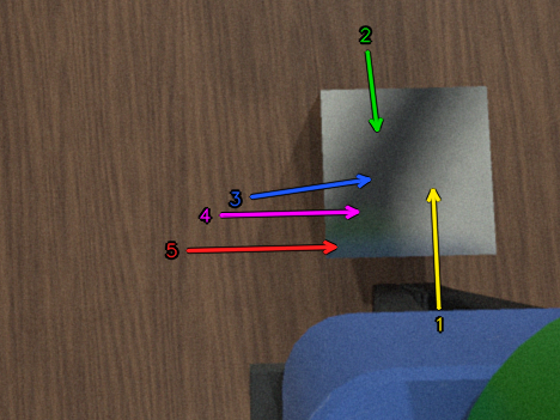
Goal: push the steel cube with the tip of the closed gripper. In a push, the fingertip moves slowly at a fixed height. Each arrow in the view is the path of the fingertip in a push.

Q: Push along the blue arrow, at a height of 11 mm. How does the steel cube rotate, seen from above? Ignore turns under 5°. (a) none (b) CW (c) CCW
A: a
